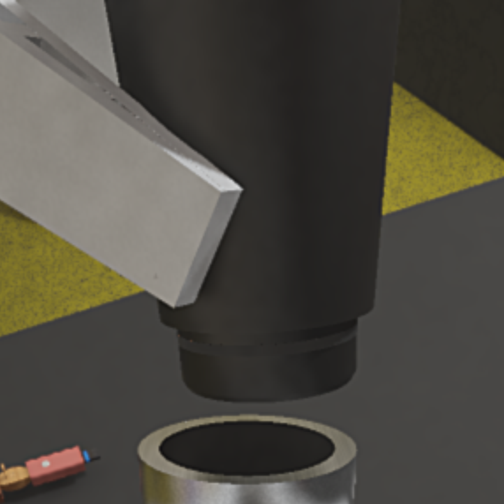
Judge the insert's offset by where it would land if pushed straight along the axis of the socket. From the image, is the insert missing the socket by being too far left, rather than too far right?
No

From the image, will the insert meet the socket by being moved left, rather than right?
Yes

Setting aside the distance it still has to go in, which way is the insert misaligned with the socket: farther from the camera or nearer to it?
Farther

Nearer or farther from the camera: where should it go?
nearer

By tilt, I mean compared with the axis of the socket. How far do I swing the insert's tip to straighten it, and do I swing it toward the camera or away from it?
1.7°, toward the camera

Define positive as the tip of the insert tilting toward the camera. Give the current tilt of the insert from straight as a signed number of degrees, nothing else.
-1.7

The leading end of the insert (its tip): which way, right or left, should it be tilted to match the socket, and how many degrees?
Left, 3.2°

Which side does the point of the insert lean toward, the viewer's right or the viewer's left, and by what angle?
The viewer's right, 3.2°
